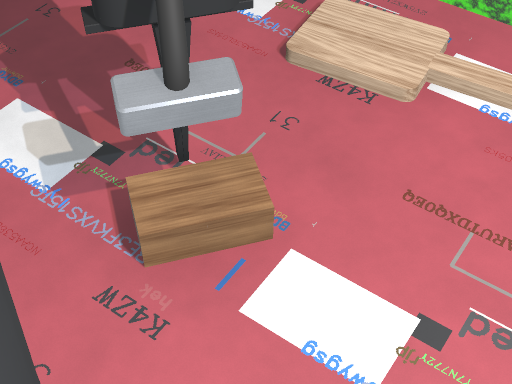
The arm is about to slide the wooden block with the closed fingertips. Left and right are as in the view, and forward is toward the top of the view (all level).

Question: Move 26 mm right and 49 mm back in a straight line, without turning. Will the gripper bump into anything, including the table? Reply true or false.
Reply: true
